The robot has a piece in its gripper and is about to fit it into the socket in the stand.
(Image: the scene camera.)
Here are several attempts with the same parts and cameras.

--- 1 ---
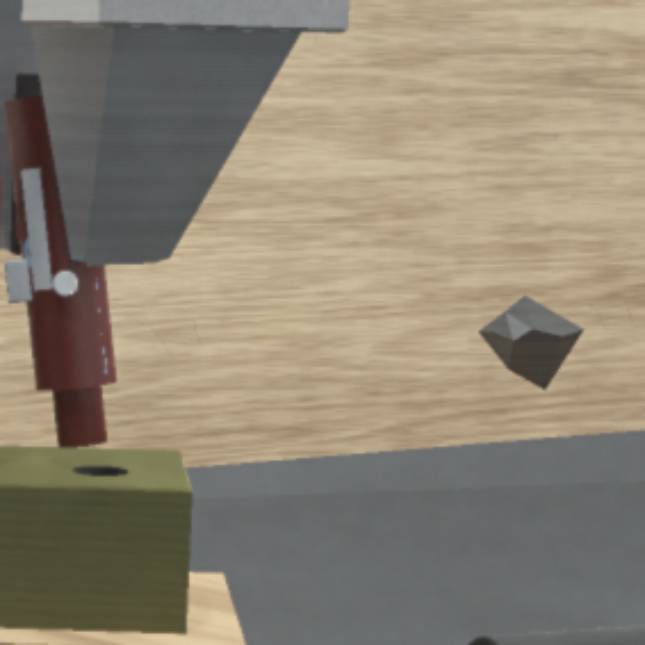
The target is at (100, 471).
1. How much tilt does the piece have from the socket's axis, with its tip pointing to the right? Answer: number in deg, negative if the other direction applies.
8.0
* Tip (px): (82, 444)

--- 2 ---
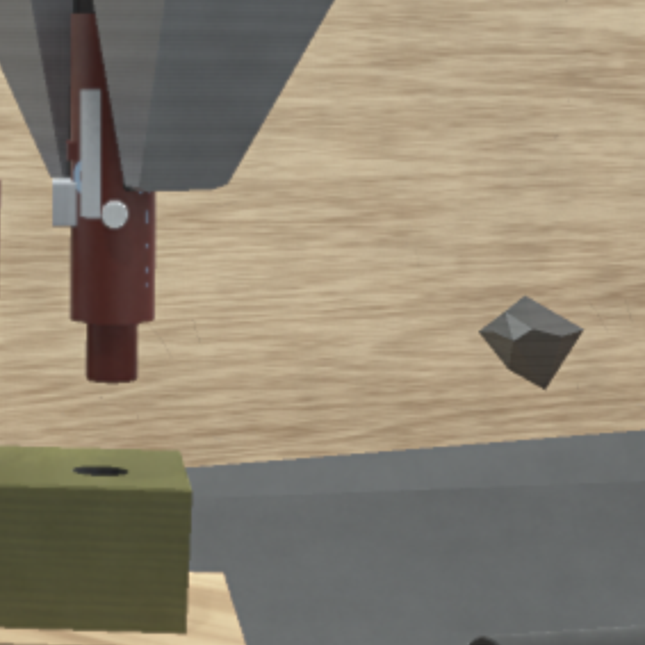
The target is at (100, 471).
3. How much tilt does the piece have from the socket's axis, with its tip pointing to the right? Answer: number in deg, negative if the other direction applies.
1.5
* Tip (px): (111, 379)

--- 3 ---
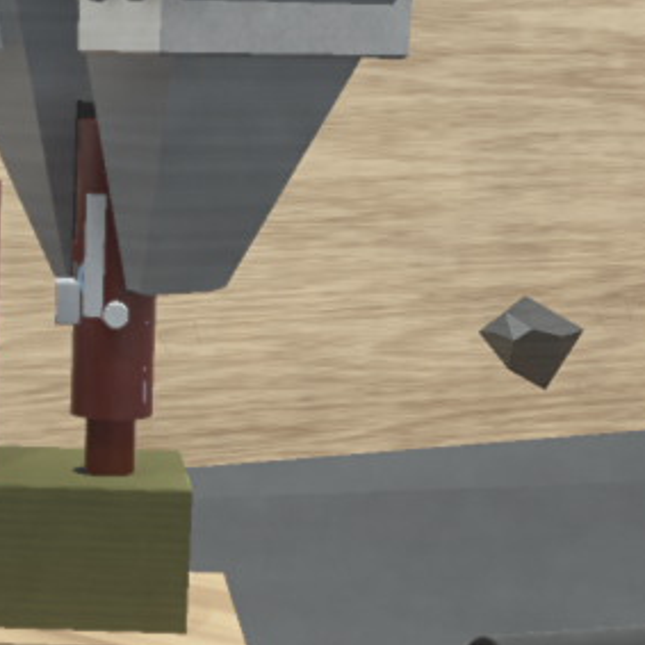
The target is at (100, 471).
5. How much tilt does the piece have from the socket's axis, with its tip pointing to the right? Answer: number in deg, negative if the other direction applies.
0.0
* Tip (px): (108, 472)

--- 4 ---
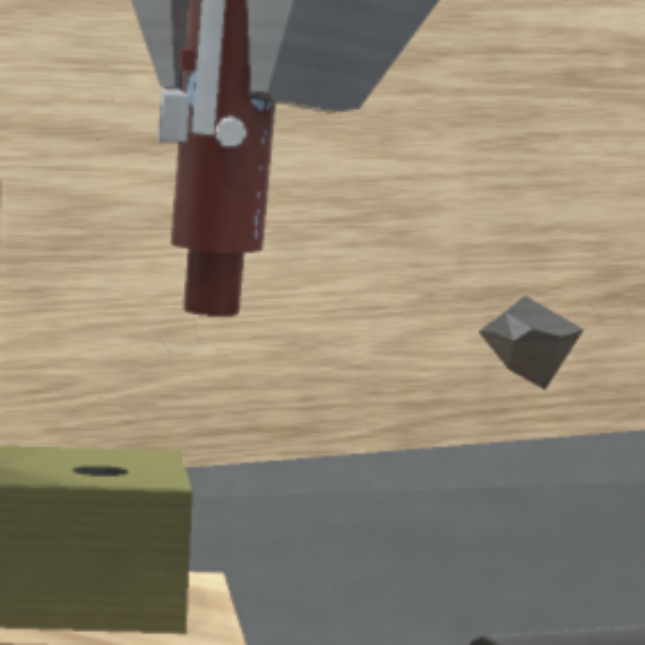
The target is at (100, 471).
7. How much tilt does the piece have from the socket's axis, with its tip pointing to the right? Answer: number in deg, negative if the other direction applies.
-2.2
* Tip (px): (211, 312)

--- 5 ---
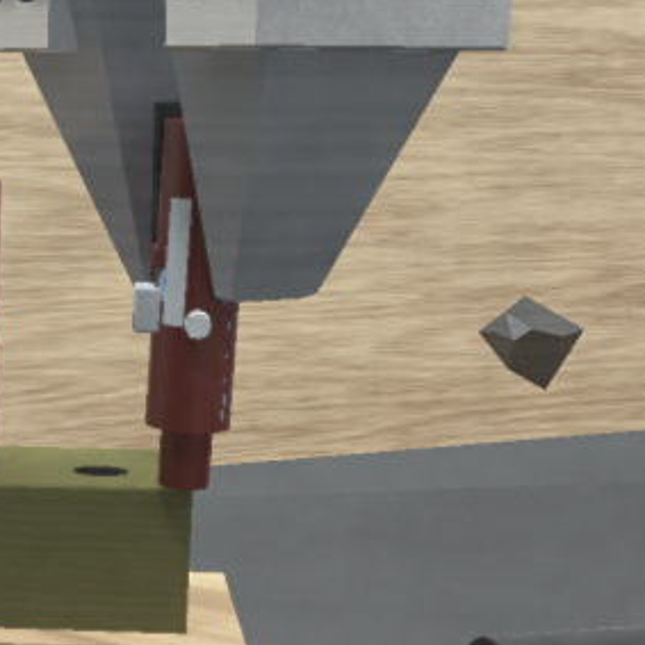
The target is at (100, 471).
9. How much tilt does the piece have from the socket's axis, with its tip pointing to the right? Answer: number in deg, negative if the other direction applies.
-1.6
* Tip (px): (182, 485)

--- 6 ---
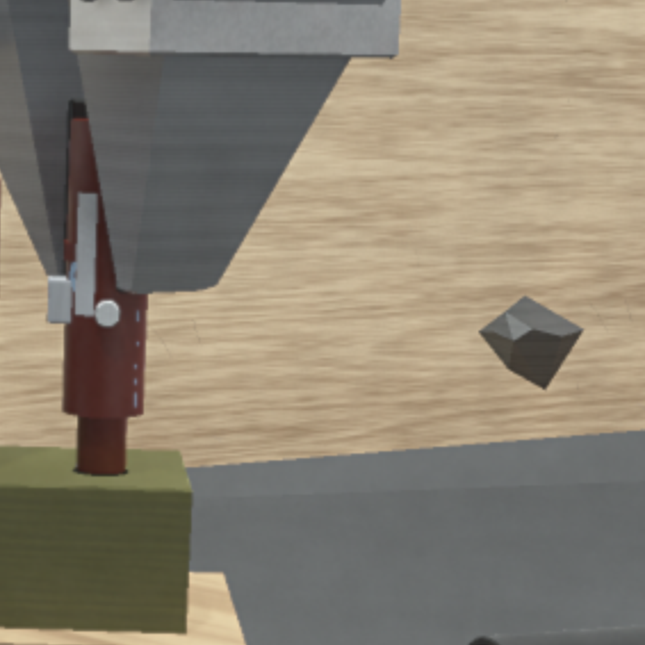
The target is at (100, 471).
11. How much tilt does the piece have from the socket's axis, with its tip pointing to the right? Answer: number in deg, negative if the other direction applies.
0.0
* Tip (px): (100, 470)

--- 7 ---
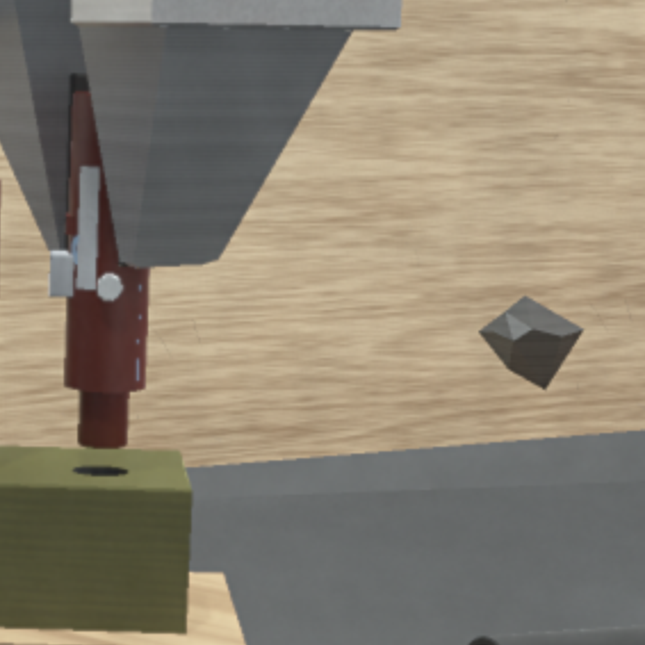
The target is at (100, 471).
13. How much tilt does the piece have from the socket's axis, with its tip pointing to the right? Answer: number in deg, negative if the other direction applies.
0.0
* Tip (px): (102, 445)

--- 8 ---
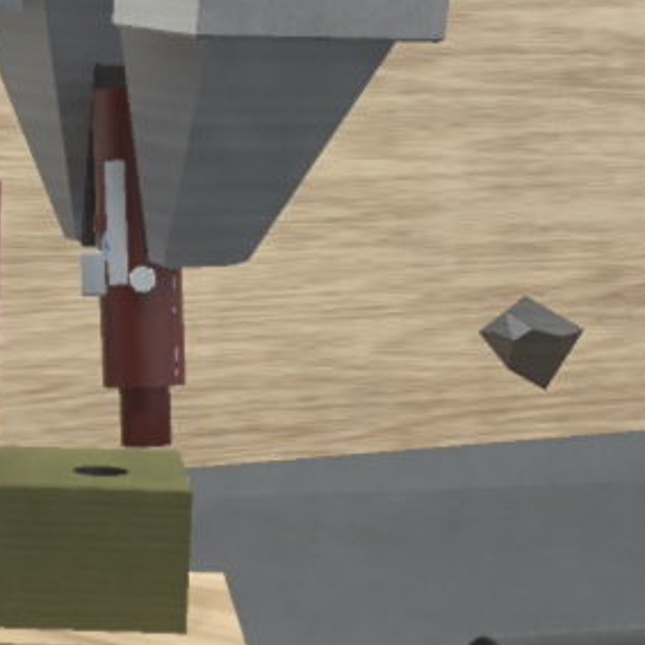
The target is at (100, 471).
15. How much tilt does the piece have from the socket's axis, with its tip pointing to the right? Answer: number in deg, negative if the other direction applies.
4.2
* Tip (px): (146, 445)
